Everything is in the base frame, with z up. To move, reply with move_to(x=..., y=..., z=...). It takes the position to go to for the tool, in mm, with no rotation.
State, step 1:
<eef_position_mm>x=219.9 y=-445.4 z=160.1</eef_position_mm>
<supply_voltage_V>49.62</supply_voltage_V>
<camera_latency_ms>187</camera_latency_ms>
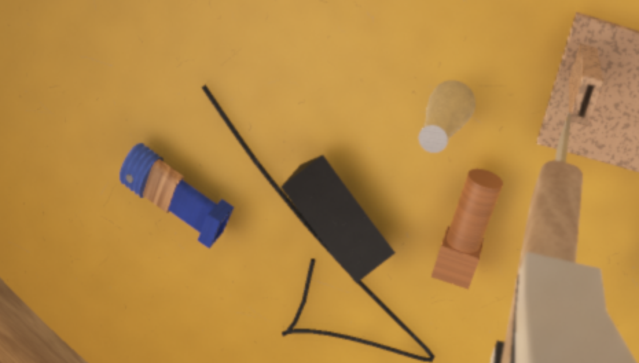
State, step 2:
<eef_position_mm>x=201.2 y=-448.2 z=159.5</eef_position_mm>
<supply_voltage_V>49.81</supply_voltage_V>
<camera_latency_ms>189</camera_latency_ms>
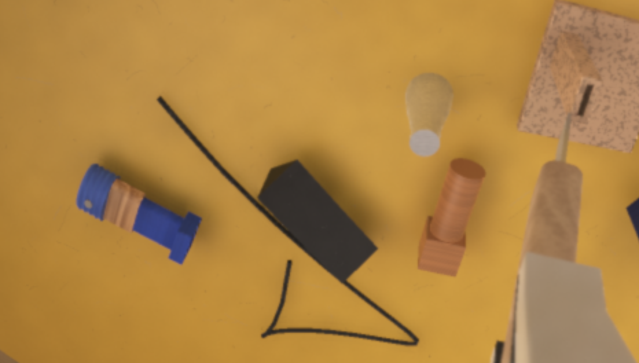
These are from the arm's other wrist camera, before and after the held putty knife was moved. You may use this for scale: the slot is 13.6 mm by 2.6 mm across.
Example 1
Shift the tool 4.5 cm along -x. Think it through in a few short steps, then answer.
Now at x=201.2 y=-448.2 z=159.5
Move by x=-45.0 y=0.0 z=0.0
x: 201.2 - 45.0 = 156.2
y: -448.2 + 0.0 = -448.2
z: 159.5 + 0.0 = 159.5
Final answer: move_to(x=156.2, y=-448.2, z=159.5)

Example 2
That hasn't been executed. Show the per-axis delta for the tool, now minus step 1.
x=-18.7 y=-2.8 z=-0.6
